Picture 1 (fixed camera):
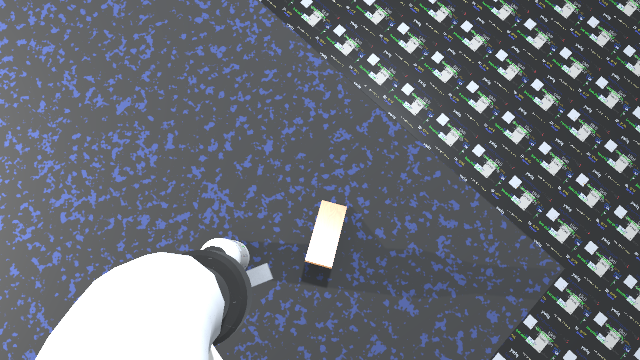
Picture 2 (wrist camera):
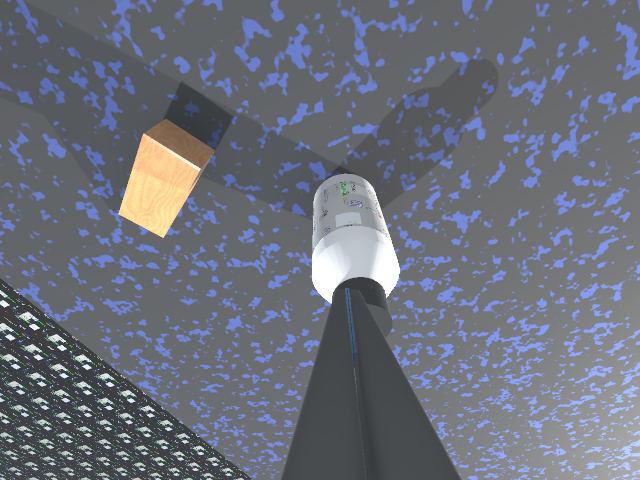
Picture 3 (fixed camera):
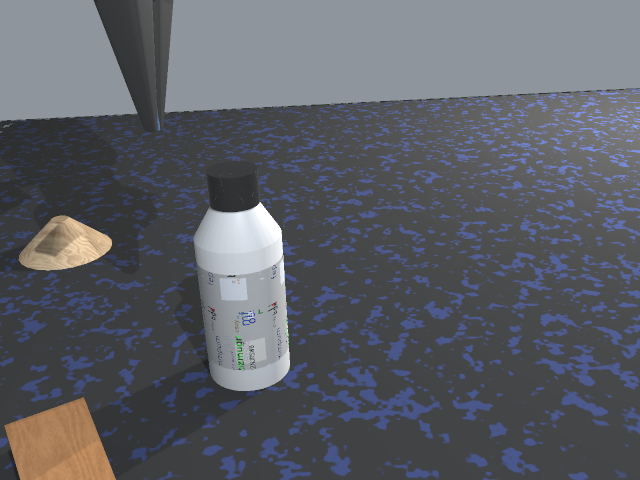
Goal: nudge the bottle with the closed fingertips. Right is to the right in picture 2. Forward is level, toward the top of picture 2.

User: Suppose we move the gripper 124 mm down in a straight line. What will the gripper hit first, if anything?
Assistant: The bottle
